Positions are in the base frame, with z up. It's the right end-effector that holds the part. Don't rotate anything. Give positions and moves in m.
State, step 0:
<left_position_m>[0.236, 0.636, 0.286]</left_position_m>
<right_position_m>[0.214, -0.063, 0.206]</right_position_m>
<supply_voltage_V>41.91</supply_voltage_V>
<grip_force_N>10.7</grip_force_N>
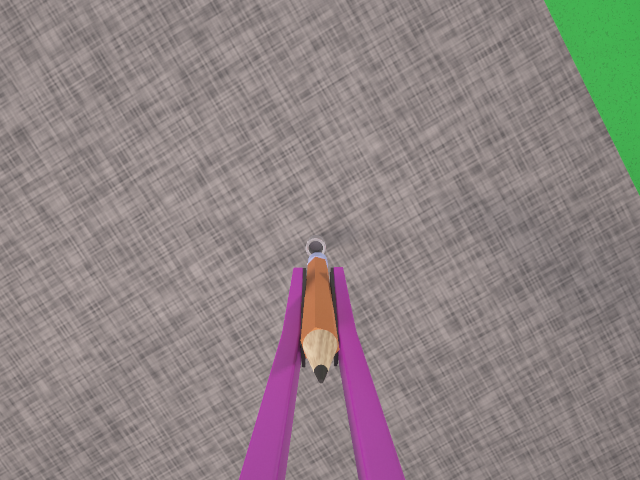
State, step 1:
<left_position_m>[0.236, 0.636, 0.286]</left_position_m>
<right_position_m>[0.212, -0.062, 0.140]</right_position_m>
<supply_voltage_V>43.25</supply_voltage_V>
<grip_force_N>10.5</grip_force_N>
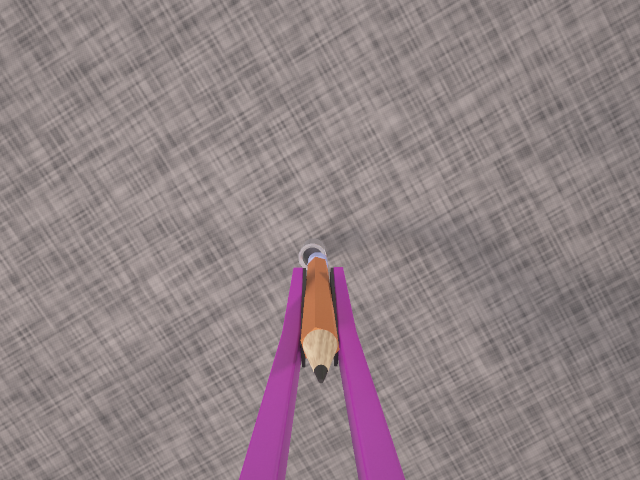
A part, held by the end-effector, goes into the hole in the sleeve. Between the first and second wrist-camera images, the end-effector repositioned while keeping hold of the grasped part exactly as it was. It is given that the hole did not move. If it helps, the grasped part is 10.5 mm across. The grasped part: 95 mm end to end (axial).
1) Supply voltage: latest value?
43.25 V
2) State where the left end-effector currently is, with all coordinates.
[0.236, 0.636, 0.286]
